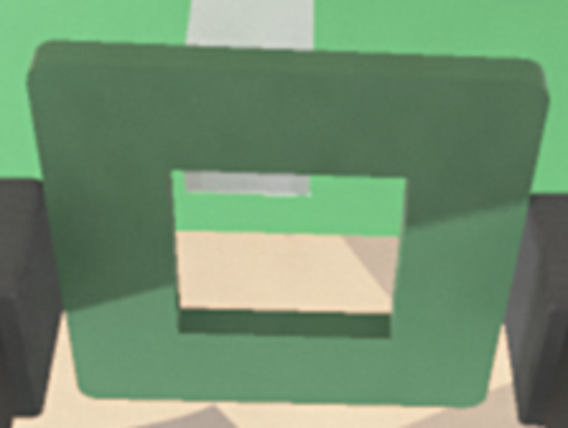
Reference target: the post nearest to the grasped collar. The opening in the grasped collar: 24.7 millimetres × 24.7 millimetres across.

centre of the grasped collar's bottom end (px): (288, 234)
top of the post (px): (246, 158)
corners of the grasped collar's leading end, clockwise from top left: (30, 36), (548, 57), (481, 382), (83, 372)
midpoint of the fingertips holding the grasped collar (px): (287, 249)
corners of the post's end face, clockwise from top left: (198, 120), (293, 123), (291, 193), (201, 191)
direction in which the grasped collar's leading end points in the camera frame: [-0.02, -0.72, 0.70]
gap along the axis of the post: 3.2 mm
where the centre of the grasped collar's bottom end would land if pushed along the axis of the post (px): (288, 214)

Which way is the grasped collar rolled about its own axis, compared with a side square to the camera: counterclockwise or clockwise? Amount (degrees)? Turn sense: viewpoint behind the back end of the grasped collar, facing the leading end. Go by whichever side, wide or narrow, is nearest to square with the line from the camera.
0 degrees

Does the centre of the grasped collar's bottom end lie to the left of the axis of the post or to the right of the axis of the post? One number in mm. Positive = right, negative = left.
+4.9

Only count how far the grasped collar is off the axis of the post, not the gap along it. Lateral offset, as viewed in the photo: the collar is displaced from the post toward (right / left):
Right

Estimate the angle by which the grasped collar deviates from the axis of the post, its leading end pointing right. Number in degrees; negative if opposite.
0

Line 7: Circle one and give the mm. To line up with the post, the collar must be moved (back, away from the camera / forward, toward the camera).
Forward, toward the camera, 8.0 mm

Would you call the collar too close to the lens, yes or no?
No
